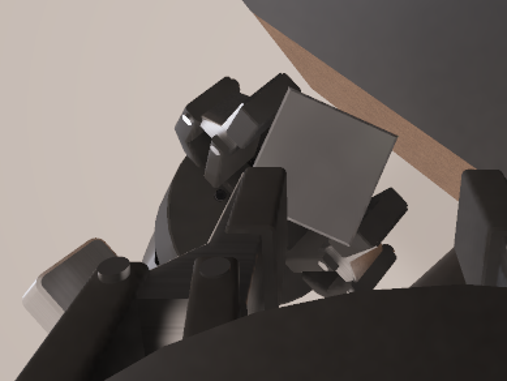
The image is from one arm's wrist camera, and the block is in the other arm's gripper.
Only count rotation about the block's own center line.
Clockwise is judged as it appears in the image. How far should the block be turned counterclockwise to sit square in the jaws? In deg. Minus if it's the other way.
-23
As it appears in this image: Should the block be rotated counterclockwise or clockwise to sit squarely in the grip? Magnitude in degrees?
Clockwise, 23°
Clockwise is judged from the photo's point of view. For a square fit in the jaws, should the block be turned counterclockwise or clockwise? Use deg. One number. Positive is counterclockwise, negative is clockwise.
-23
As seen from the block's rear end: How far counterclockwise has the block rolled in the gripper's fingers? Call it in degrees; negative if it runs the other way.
-23
